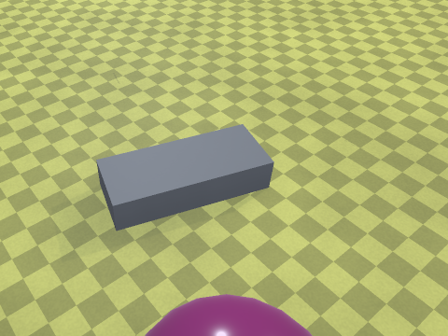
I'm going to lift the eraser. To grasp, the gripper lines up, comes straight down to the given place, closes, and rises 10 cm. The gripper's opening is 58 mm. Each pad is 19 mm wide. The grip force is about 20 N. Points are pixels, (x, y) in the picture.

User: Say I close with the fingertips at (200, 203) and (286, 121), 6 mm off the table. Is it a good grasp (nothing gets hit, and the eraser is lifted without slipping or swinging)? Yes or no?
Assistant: No
